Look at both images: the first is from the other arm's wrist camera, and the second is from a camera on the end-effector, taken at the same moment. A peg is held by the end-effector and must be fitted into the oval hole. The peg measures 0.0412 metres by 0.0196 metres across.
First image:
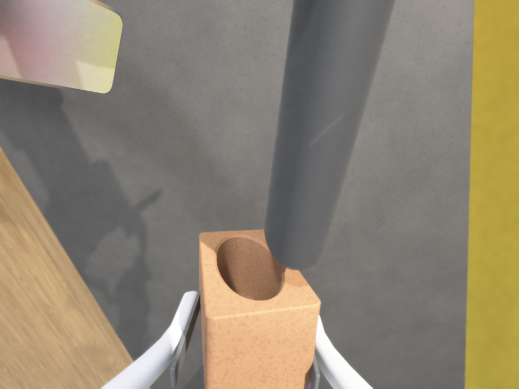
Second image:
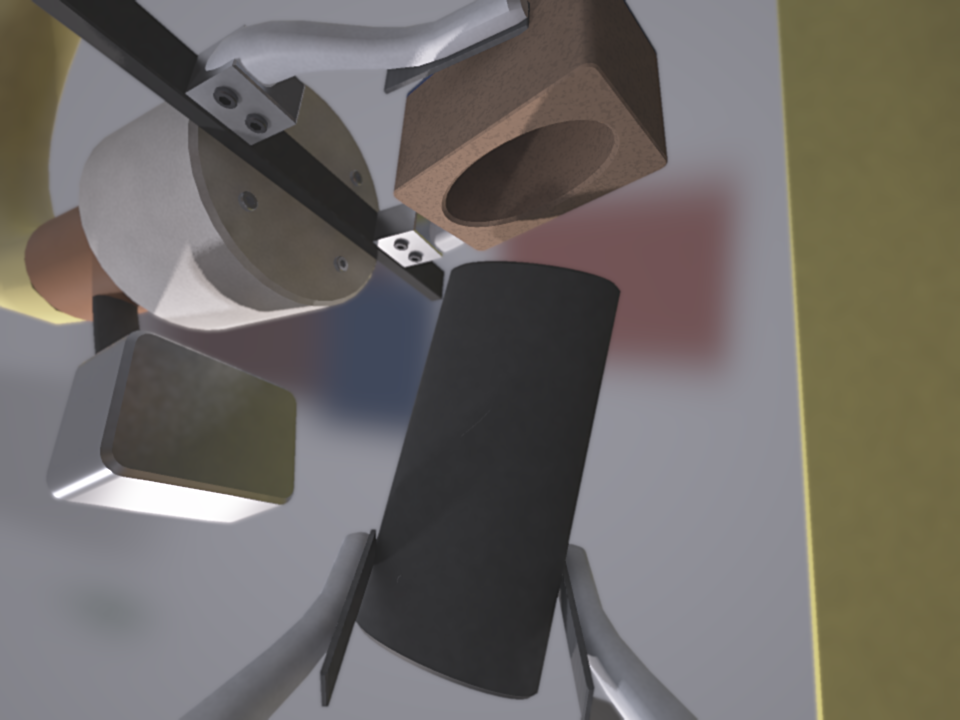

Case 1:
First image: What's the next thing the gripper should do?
Swing the peg's back end 3.6 deg to the left and 14.1 deg away from the viewer, pivoting on its tip. Turn it 22.1 deg anticlockwise, as seen from its back end. Shift the peg 15.0 mm to the left and 2.7 mm away from the viewer. Then slide it straight in.
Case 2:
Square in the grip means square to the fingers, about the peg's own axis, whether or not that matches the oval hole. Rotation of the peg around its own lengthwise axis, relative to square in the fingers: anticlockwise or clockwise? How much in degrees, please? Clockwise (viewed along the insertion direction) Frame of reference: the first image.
23.0 deg anticlockwise
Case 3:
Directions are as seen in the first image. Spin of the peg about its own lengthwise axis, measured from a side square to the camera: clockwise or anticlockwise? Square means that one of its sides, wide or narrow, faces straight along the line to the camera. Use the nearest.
anticlockwise
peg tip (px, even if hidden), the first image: (295, 226)
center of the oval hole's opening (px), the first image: (247, 260)
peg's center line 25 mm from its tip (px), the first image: (310, 150)
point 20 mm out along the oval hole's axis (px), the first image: (249, 204)
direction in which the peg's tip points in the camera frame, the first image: [-0.10, 0.87, 0.49]
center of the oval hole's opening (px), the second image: (521, 181)
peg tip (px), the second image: (531, 277)
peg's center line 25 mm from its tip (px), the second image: (506, 381)
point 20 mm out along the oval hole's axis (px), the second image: (519, 263)
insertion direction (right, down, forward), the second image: [0.05, -0.94, 0.34]
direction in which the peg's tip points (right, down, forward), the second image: [0.24, -0.95, 0.18]
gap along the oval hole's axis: 14.7 mm
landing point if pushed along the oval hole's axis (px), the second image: (532, 224)
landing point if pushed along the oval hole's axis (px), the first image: (291, 267)
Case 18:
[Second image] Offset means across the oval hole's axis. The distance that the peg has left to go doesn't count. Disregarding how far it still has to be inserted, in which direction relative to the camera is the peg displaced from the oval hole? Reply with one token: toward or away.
away
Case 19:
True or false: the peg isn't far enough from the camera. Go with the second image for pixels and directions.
False
